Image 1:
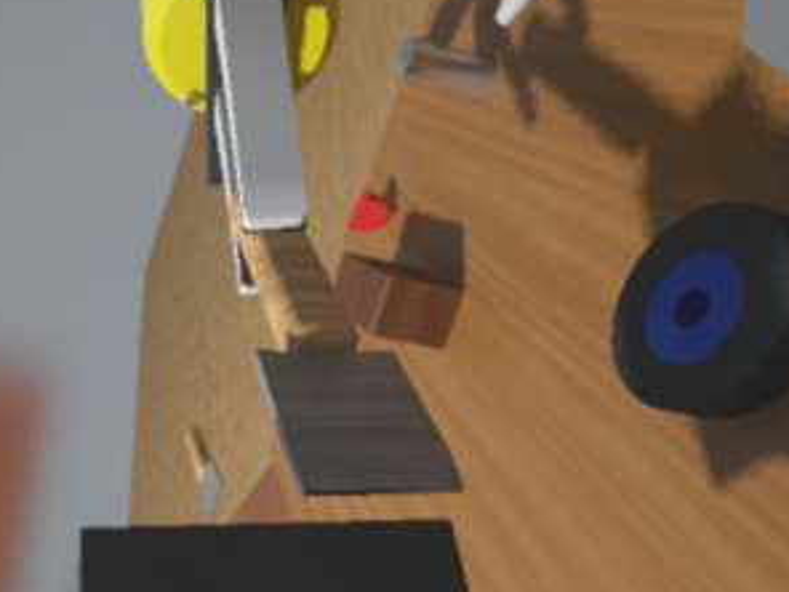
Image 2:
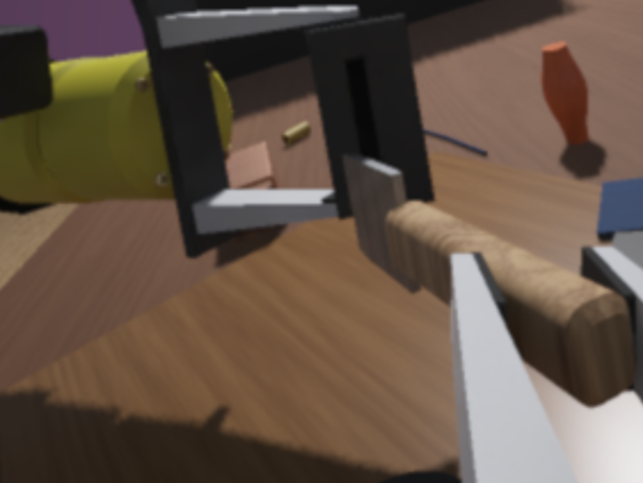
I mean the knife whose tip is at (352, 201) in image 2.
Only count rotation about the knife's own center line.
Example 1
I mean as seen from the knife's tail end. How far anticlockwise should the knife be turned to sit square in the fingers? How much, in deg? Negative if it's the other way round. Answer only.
-10

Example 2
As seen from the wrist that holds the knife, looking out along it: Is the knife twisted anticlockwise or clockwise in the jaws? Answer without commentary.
anticlockwise
